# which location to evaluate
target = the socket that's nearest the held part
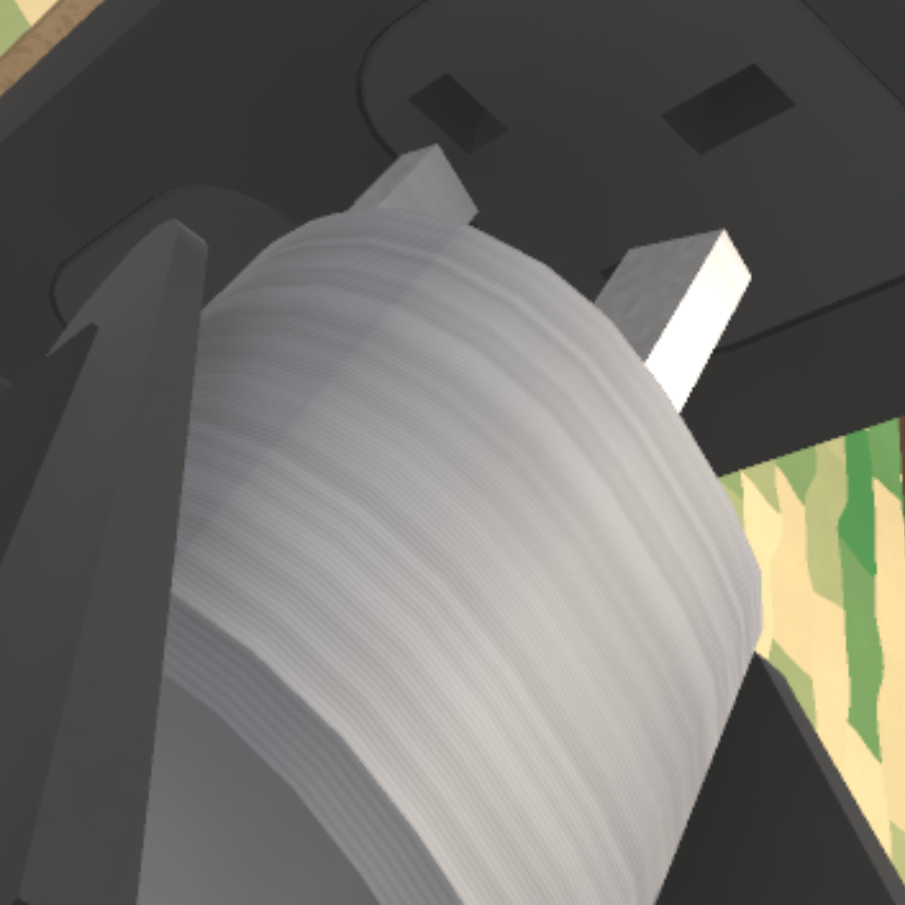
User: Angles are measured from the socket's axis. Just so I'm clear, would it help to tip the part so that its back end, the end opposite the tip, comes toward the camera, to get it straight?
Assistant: No

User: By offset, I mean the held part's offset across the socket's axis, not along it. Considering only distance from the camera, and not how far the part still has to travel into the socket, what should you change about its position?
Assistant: Move it closer to the camera

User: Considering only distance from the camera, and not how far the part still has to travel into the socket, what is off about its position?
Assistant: It is too far from the camera

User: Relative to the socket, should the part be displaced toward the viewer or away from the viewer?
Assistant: Toward the viewer

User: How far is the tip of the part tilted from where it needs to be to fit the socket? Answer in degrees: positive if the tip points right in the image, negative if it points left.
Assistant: +16°

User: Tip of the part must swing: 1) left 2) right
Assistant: 1

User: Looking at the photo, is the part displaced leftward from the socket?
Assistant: Yes

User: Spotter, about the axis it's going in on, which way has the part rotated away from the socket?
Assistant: Clockwise

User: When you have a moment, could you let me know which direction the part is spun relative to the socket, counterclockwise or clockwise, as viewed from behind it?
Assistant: Clockwise
